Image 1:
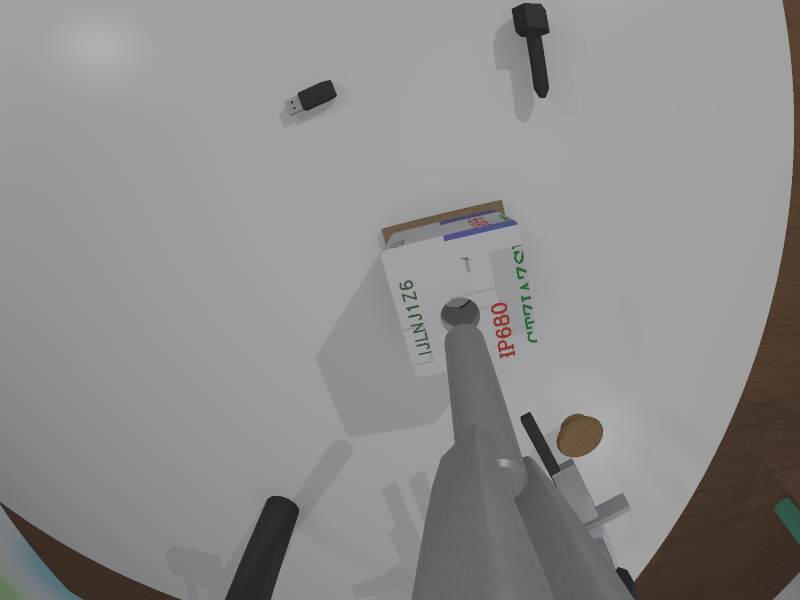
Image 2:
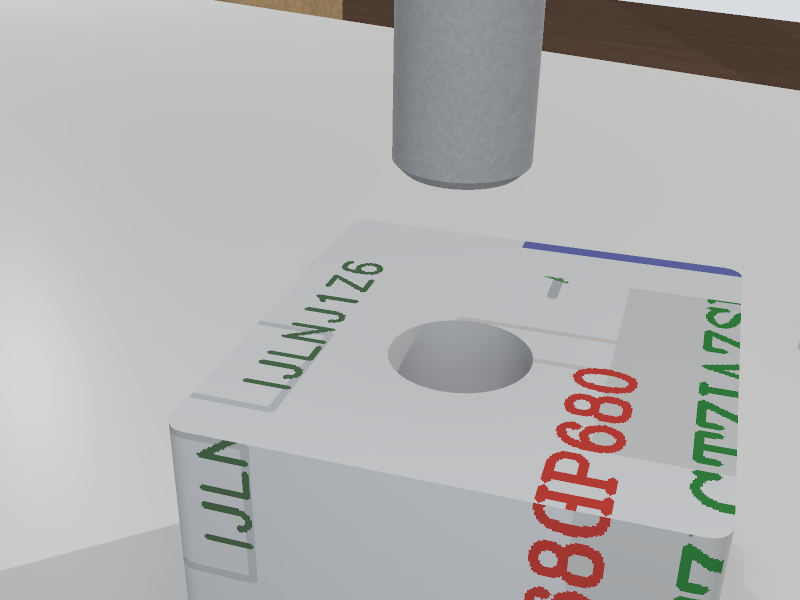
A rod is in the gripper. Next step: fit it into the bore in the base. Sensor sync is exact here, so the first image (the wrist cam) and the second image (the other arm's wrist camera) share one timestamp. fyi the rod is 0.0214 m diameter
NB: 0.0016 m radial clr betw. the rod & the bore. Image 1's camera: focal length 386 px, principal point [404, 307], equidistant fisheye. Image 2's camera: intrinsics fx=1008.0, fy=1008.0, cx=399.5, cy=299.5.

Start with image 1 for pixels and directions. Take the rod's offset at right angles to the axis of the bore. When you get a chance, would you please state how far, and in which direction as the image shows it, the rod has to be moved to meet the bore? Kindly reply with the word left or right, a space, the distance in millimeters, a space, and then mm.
right 1 mm
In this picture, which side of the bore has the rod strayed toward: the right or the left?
It has strayed toward the left.
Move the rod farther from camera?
No
